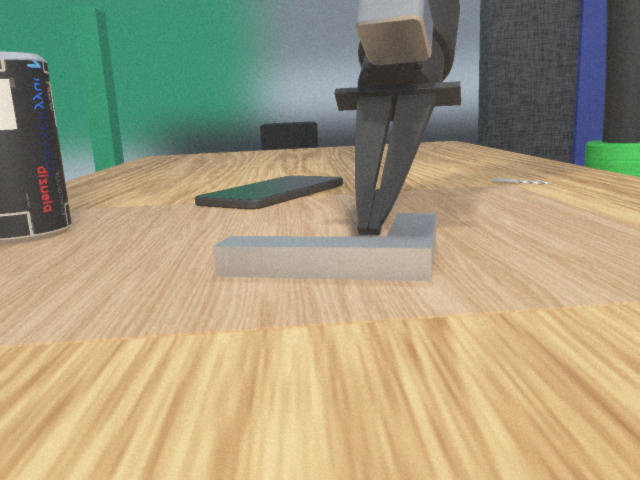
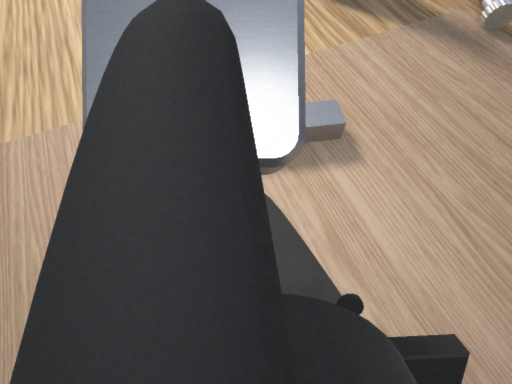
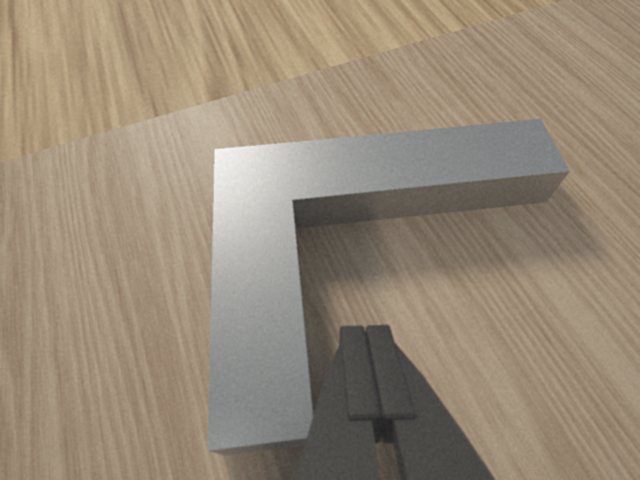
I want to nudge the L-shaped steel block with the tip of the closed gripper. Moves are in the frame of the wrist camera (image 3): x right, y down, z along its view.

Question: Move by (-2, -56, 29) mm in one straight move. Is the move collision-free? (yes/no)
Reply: no

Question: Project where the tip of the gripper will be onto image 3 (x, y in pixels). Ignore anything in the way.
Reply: (347, 139)

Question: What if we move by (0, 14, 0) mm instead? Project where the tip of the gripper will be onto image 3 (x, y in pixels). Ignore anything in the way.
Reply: (364, 393)
